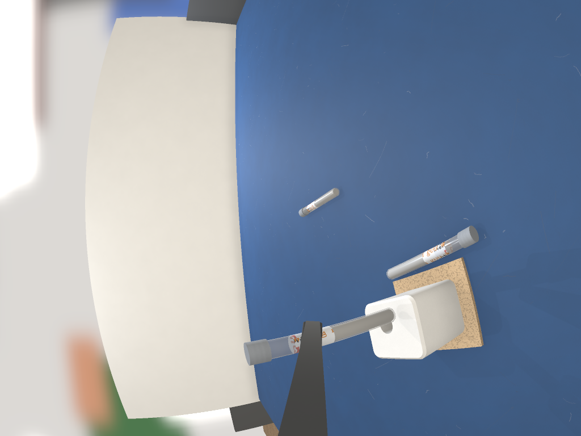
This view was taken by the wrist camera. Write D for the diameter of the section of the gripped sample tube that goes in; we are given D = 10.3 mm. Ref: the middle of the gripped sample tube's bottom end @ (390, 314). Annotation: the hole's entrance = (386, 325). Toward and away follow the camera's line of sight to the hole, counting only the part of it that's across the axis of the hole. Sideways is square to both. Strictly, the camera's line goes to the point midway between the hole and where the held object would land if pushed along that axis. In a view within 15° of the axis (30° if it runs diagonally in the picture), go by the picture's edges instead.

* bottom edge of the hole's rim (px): (389, 333)
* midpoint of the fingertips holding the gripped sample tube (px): (311, 337)
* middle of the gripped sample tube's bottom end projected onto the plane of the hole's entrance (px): (397, 312)
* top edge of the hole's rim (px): (383, 316)

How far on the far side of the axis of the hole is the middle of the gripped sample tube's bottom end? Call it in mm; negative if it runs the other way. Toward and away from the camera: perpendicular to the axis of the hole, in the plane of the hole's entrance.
-16.0

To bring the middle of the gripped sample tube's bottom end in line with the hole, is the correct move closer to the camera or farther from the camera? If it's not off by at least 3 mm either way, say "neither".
farther
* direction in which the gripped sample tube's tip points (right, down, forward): [0.92, -0.05, 0.39]
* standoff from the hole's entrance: 6.6 mm
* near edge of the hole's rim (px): (391, 323)
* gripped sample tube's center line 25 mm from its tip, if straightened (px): (361, 325)
